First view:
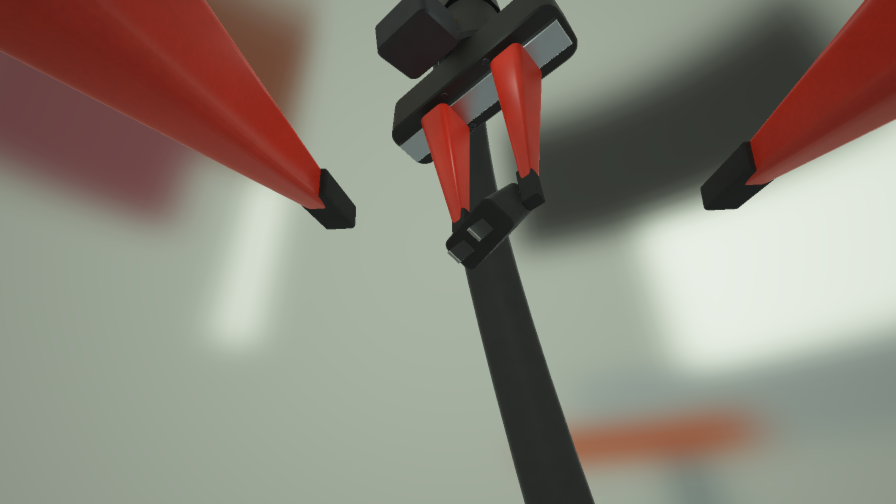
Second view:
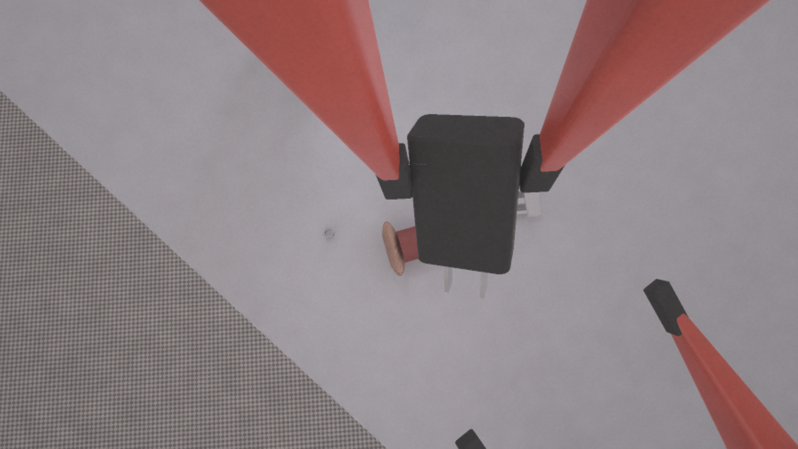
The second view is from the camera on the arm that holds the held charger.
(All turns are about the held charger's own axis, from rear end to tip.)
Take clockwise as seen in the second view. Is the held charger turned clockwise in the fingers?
Yes
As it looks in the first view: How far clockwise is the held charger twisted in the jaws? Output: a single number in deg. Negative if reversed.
-15
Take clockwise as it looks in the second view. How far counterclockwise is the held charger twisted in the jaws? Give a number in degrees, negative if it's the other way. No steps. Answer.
-15
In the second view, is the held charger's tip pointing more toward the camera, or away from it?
Away
